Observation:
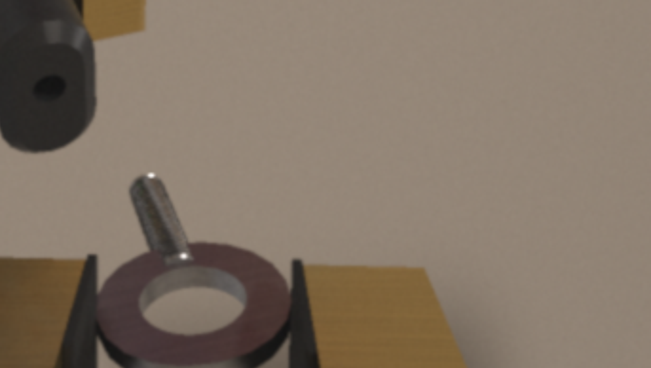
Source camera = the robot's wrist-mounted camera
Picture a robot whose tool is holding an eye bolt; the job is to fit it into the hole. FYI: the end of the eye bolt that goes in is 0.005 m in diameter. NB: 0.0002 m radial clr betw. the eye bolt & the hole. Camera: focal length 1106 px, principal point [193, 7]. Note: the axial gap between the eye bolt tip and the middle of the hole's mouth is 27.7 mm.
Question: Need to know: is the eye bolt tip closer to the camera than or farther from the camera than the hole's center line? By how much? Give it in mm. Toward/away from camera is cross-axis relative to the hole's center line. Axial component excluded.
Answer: 1.3 mm closer
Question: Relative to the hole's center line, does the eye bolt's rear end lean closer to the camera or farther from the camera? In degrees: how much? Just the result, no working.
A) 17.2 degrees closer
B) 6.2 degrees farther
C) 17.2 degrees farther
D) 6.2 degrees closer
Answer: A
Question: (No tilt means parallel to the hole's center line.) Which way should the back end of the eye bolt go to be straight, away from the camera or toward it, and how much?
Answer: Away from the camera, 17.2 degrees.
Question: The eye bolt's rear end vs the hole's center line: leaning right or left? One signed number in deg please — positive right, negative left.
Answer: -2.7
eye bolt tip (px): [146, 189]
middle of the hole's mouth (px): [49, 88]
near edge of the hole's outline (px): [44, 77]
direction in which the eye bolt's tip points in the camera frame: [-0.24, -0.36, 0.90]
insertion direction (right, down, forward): [-0.36, -0.58, 0.73]
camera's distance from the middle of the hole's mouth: 17.4 cm
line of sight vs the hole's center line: 43.3 degrees
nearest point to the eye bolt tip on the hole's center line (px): [103, 215]
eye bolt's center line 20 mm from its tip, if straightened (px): [200, 301]
